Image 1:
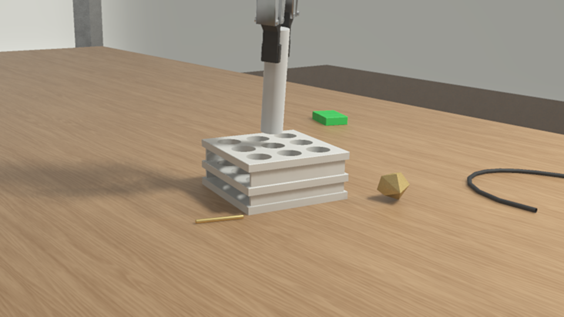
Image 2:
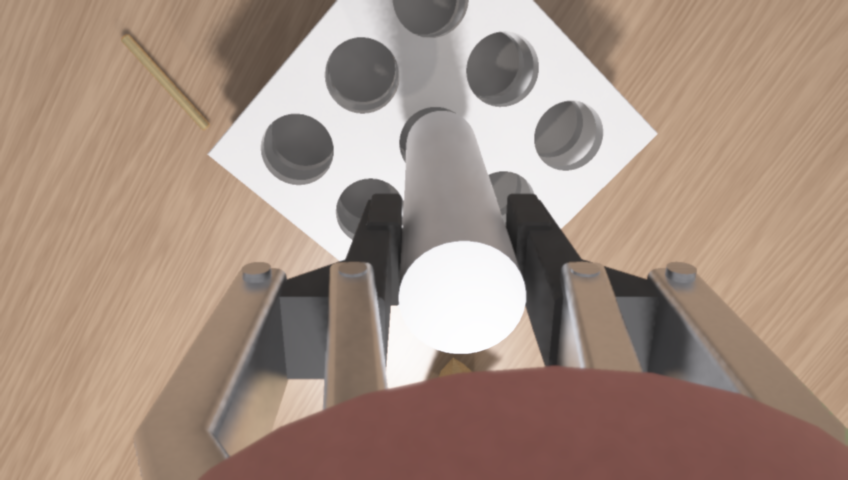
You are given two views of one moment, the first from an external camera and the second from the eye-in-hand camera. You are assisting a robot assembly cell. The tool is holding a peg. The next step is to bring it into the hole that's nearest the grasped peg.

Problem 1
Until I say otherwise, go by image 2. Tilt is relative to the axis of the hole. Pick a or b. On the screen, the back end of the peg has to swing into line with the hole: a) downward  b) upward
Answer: b
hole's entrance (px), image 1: (272, 145)
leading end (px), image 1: (271, 130)
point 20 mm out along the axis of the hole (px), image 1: (273, 126)
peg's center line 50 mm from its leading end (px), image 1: (274, 82)
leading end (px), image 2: (441, 145)
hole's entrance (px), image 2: (434, 143)
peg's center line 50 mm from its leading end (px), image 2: (448, 198)
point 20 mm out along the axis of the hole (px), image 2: (441, 155)
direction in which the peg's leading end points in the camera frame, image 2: [0.00, -0.40, 0.92]
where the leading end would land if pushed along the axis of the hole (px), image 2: (436, 137)
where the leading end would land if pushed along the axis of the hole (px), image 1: (271, 145)

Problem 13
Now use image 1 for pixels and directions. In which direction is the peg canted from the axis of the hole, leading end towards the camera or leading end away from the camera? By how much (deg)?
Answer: away, 5 deg
